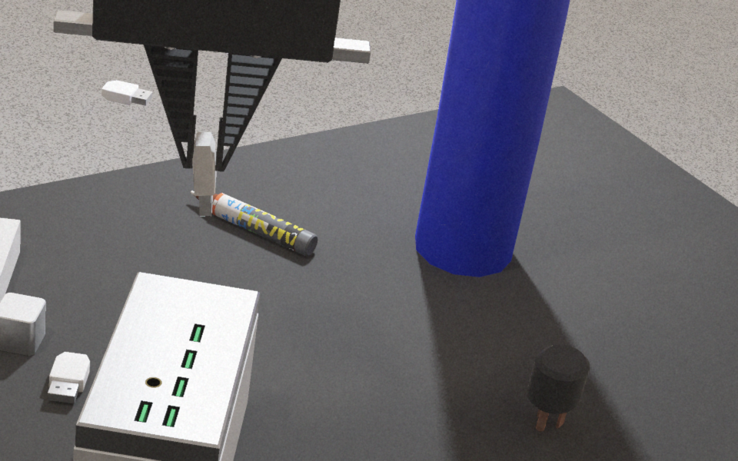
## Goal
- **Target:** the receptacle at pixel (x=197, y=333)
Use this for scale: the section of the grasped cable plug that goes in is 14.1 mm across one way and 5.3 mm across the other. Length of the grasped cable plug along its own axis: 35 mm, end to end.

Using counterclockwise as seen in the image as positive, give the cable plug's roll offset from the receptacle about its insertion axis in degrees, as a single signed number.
8
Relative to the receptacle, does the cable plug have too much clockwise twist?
No.
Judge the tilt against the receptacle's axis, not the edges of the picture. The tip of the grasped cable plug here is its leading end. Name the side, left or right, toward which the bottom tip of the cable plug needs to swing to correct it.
left
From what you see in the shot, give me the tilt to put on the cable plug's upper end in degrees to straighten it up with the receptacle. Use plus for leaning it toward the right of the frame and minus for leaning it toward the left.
7°
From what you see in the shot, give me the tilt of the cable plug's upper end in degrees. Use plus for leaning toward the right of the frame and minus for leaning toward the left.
-7°
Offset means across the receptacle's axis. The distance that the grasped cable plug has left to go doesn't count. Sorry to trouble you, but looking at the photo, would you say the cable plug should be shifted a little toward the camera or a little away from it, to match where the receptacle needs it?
away
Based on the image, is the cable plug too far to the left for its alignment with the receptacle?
Yes
